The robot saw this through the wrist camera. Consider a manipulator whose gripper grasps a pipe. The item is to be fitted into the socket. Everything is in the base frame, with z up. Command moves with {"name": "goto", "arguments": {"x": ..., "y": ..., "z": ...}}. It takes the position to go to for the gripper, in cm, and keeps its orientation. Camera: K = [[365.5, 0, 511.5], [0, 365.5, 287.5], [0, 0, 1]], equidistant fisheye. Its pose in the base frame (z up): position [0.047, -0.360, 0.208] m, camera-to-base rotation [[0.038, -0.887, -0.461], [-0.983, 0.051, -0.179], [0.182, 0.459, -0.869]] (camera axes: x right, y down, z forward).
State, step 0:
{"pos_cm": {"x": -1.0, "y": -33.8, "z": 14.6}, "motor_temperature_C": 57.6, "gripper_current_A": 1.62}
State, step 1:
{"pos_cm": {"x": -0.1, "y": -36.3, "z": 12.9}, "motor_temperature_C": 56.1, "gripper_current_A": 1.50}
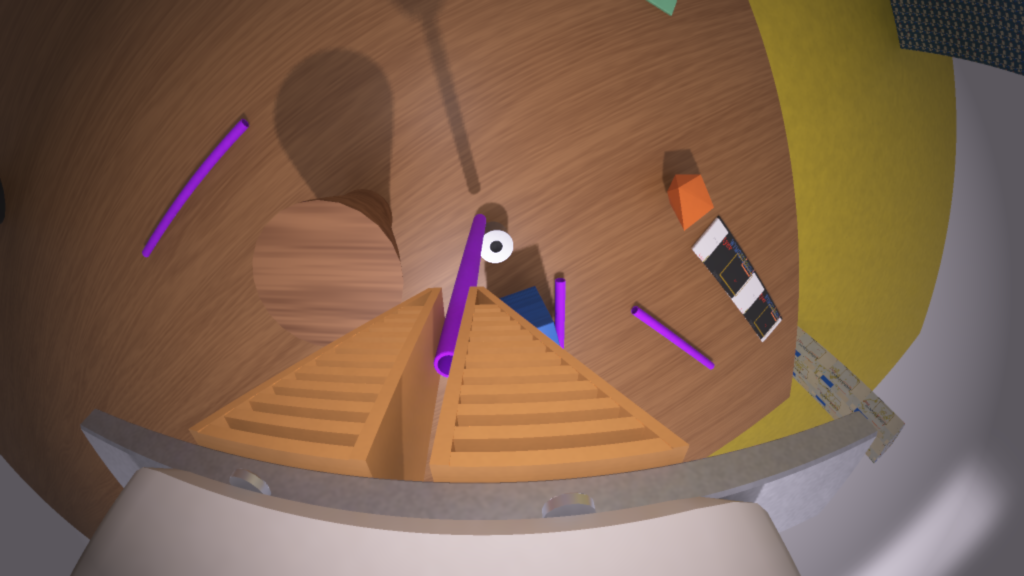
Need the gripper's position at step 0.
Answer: {"x": -1.0, "y": -33.8, "z": 14.6}
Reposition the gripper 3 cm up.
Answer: {"name": "goto", "arguments": {"x": -0.1, "y": -36.3, "z": 15.9}}
